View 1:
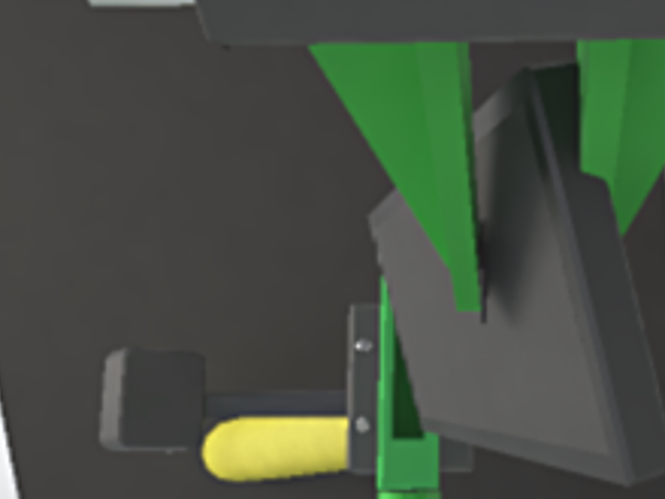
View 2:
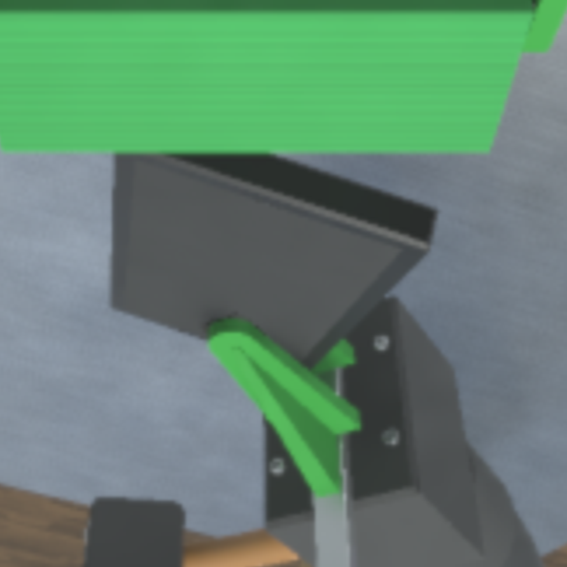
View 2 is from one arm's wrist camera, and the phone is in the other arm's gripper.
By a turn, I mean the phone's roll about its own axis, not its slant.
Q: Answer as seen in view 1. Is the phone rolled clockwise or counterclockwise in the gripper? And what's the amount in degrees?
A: Counterclockwise, 14.1°
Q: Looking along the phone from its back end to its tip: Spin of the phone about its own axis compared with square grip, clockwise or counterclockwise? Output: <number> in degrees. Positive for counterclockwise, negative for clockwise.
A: 14.1
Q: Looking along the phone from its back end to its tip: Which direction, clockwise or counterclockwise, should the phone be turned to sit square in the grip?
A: Clockwise
